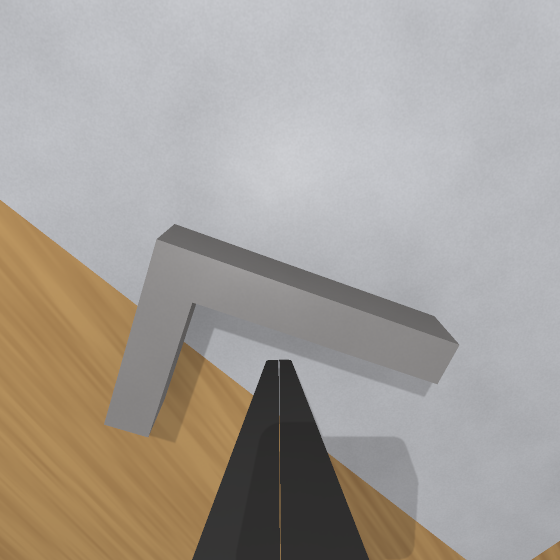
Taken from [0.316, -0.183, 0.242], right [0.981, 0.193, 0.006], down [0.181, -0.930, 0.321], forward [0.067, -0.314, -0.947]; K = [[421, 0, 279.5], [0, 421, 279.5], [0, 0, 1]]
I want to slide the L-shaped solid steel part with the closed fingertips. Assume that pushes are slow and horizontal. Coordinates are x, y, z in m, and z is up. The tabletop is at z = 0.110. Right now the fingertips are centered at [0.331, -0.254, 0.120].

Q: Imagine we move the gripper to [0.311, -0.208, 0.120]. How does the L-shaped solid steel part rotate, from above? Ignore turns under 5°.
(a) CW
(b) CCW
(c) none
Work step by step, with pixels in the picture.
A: The push goes from [278, 368] to [242, 219].
In the picture, it goes mostly up.
The center of mass is at [250, 319].
The push's line passes right of the center of mass.
Pushing up, right of the center of mass, turns it counterclockwise.
Answer: b

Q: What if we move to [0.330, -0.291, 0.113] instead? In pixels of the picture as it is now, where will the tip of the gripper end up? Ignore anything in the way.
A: [258, 443]

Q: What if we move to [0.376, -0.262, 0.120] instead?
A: [404, 411]
